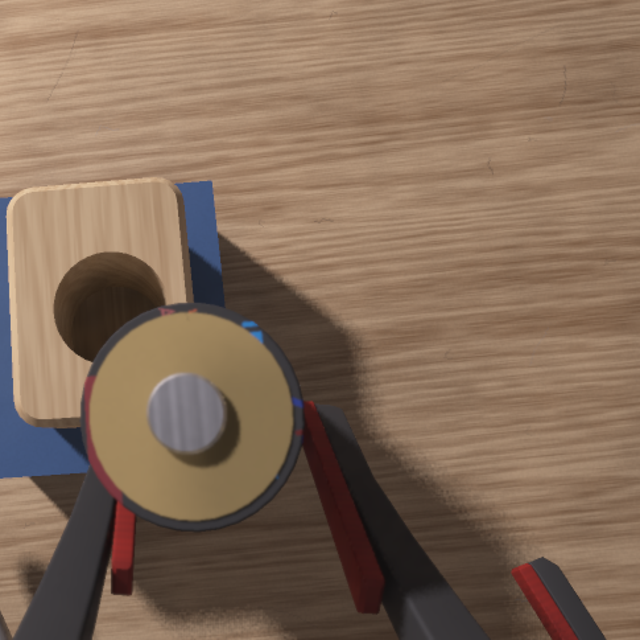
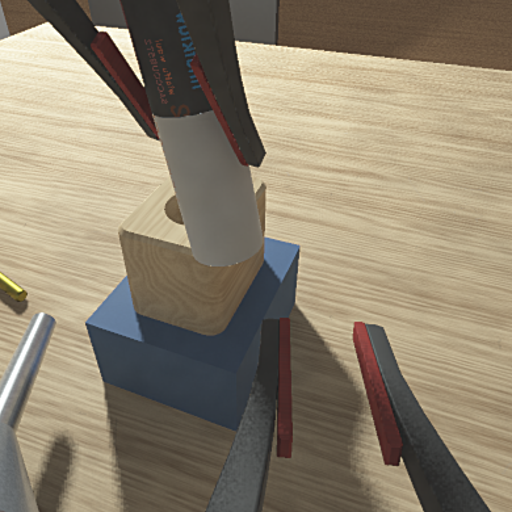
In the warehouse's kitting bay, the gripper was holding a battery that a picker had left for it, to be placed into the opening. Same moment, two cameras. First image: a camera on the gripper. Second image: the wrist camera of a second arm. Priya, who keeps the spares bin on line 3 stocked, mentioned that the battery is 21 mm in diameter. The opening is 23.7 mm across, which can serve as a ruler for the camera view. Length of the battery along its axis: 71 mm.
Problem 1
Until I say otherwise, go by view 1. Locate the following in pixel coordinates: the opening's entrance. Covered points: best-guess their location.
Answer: [110, 307]
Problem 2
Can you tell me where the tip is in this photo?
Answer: [238, 423]
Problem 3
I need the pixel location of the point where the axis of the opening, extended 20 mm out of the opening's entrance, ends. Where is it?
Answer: [105, 288]
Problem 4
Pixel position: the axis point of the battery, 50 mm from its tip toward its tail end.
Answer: [210, 417]
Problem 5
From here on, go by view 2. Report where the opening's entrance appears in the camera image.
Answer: [198, 206]
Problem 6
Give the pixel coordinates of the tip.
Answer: [228, 245]
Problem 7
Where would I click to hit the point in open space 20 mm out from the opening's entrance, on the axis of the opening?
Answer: [194, 155]
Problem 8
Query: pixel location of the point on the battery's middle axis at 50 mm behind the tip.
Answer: [186, 71]
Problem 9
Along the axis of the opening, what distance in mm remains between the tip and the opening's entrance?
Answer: 8 mm
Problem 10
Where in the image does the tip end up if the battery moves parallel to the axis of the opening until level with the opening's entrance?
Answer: [228, 265]
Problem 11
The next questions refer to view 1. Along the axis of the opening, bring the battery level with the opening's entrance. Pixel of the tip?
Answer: [233, 423]
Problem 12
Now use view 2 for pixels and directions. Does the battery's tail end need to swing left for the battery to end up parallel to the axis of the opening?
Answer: no
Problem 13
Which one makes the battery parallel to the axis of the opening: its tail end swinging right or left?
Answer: right
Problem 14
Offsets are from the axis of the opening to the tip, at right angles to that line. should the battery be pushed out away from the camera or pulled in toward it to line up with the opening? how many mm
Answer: pushed out away from the camera, 32 mm
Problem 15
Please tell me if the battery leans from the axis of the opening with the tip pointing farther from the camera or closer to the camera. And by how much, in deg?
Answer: closer, 6°
